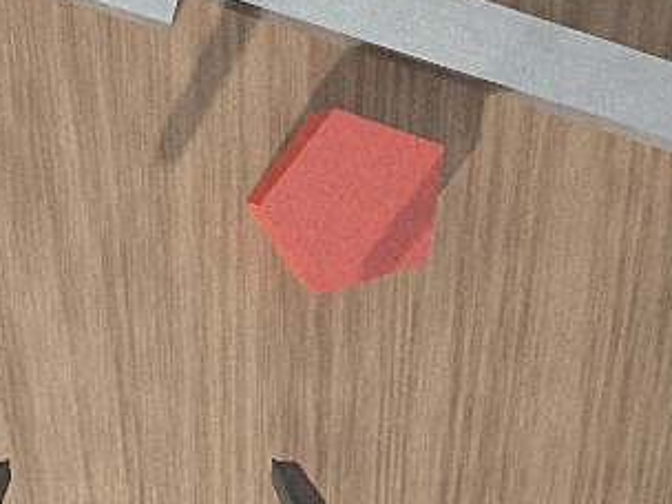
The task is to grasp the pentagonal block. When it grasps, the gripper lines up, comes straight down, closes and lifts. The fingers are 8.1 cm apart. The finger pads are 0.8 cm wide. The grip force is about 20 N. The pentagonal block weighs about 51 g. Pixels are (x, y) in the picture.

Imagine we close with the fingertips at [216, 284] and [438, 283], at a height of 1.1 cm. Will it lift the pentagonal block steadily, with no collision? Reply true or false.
false
